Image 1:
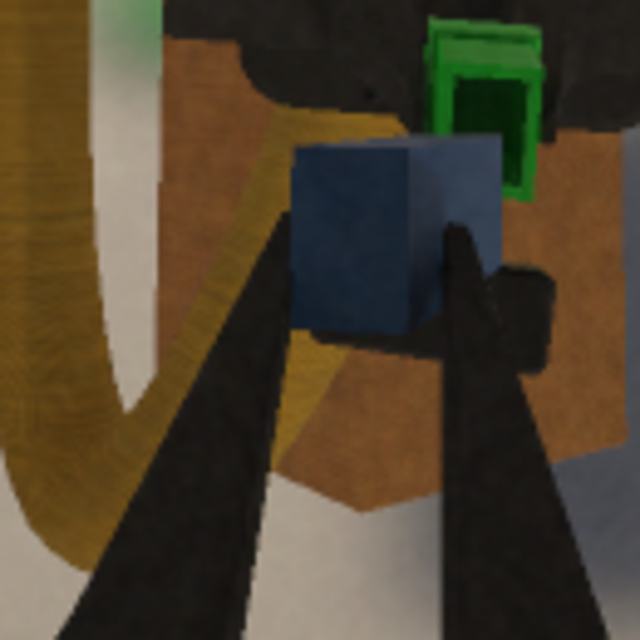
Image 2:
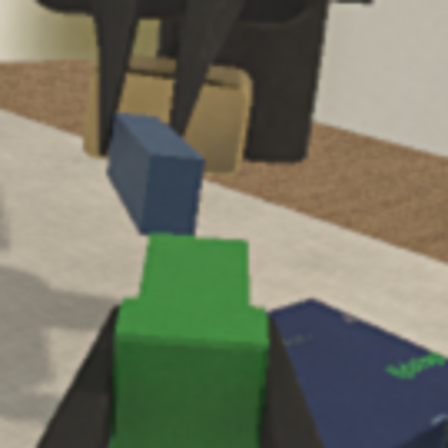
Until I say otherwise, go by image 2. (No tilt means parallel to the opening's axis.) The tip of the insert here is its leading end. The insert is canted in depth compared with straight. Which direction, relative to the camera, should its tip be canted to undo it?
Away from the camera
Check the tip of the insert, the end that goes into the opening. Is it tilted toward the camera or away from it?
Toward the camera
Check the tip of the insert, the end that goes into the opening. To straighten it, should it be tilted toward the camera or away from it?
Away from it
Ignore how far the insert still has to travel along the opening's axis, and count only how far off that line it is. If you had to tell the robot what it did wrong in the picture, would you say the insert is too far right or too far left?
I'd say it's too far left.
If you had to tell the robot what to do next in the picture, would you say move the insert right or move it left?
I'd say move it right.
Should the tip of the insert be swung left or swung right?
It should be swung left.
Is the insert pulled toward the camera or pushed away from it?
pulled
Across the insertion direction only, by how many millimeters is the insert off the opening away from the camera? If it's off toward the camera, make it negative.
-1 mm
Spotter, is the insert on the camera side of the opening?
Yes
